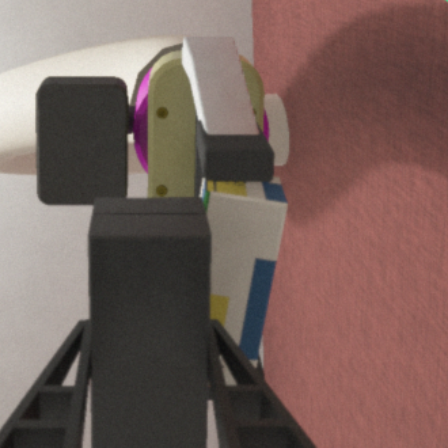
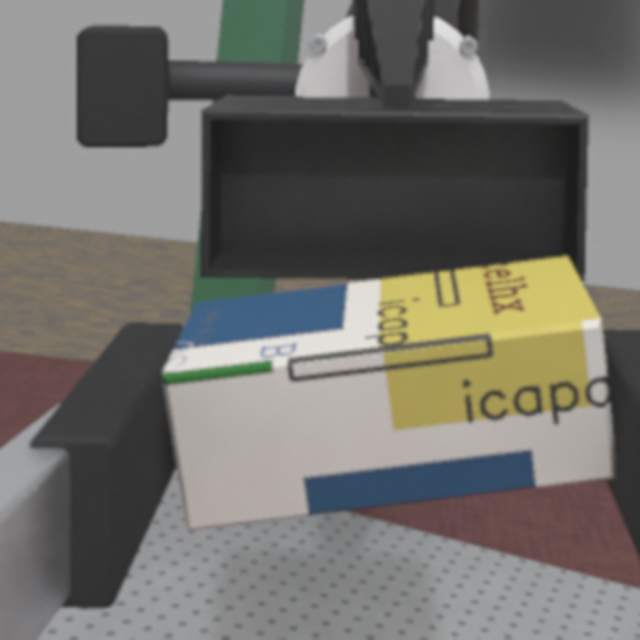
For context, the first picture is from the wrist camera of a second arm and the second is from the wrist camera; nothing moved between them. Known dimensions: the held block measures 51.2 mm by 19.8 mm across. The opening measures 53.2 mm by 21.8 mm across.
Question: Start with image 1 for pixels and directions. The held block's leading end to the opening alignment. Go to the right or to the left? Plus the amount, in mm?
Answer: 19.6 mm left
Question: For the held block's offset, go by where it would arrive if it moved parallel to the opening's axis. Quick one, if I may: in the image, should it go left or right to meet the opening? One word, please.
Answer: left
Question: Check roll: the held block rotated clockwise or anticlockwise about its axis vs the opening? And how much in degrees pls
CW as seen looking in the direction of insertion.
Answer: 7.9 deg anticlockwise
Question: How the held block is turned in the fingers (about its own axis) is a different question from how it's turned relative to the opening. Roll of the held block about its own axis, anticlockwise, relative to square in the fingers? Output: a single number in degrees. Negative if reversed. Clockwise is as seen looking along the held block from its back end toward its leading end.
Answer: 7.9
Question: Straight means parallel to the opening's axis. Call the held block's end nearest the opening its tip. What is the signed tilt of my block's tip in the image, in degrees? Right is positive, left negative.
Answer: -5.1°
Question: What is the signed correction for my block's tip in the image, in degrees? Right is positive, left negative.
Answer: 5.1°
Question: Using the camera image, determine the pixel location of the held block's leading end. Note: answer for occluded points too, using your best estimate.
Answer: x=228, y=296
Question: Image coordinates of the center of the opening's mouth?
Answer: x=148, y=309
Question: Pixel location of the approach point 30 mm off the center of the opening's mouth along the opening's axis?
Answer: x=147, y=257
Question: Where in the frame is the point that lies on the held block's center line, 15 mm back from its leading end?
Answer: x=227, y=270
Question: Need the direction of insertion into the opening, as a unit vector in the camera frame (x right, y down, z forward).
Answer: [0.01, 0.22, -0.98]
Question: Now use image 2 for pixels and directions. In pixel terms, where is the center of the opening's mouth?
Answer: x=394, y=196
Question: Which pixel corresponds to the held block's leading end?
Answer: x=390, y=345
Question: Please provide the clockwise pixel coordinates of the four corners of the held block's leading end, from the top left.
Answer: x=202, y=304, x=562, y=260, x=575, y=386, x=222, y=429
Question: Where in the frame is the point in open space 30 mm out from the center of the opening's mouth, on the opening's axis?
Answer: x=396, y=246
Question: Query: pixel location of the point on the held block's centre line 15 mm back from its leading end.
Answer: x=391, y=397
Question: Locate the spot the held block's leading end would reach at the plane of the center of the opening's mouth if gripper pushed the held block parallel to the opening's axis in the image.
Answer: x=390, y=332
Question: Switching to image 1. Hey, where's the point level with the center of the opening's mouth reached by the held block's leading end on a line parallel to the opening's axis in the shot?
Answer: x=231, y=307
